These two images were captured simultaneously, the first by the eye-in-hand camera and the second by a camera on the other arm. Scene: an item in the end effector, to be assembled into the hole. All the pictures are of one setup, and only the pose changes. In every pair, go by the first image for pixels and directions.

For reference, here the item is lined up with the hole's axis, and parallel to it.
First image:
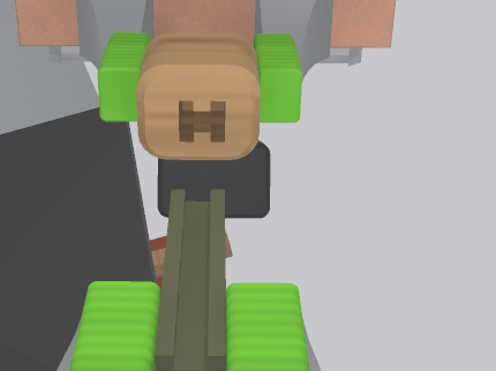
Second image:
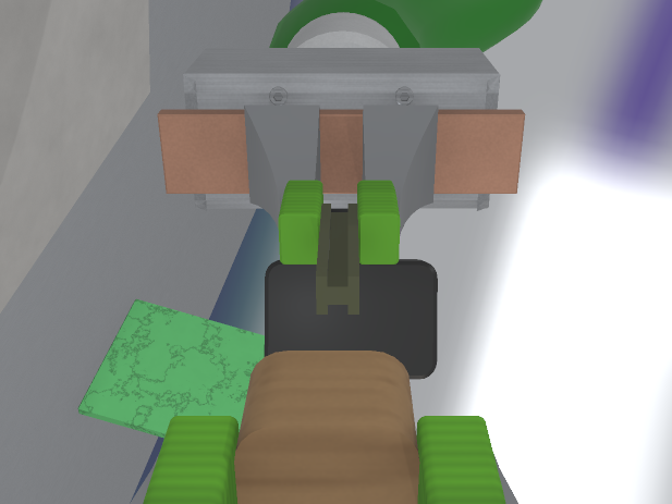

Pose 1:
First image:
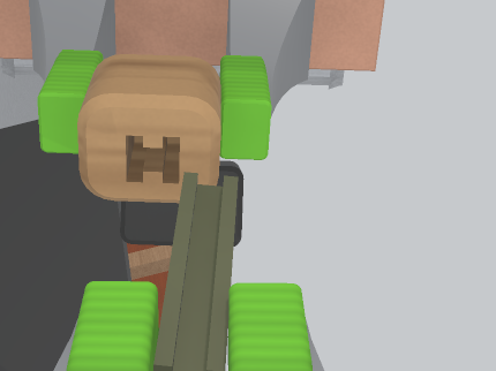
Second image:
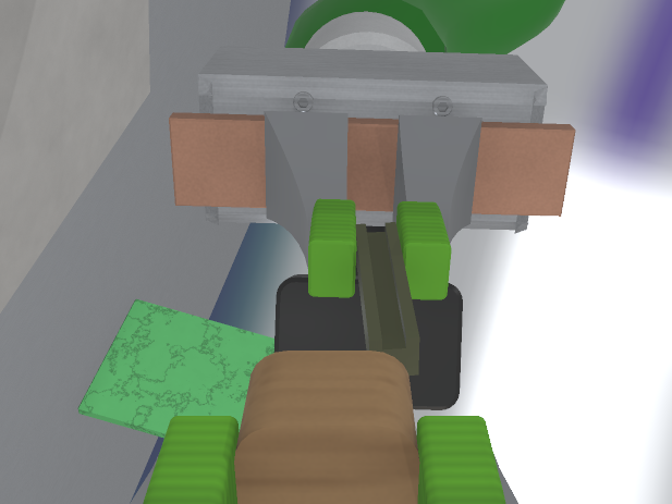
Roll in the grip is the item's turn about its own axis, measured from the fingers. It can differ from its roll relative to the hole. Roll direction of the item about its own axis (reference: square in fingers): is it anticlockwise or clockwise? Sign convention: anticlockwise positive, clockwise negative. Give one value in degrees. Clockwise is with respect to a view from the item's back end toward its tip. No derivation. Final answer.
-3
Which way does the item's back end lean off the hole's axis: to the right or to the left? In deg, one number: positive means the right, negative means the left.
-3
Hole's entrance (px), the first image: (152, 159)
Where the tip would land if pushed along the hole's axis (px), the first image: (210, 162)

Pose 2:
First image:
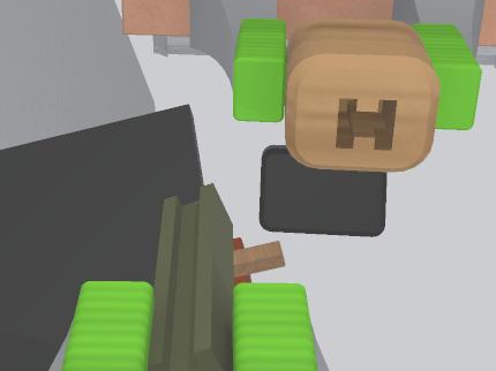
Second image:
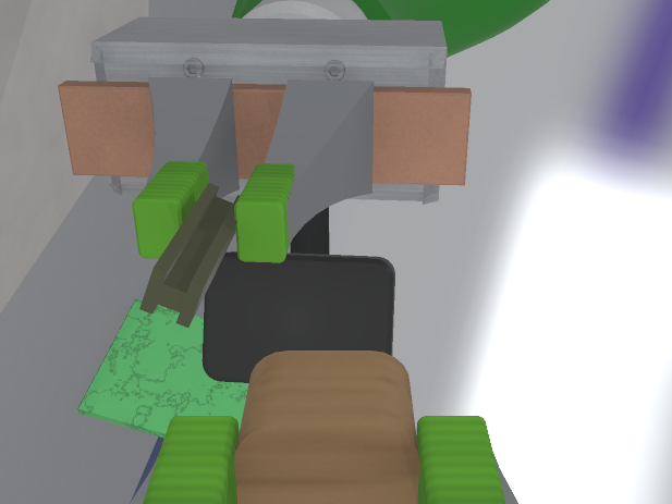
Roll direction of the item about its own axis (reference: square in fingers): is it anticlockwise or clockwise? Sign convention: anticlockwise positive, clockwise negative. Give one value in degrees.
+22
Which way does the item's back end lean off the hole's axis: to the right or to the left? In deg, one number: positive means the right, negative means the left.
+4
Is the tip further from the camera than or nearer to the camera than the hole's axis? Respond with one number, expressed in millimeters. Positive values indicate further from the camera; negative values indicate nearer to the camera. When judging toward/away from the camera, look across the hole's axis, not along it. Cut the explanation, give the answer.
+10
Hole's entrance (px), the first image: (365, 124)
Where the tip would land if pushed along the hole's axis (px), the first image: (203, 181)
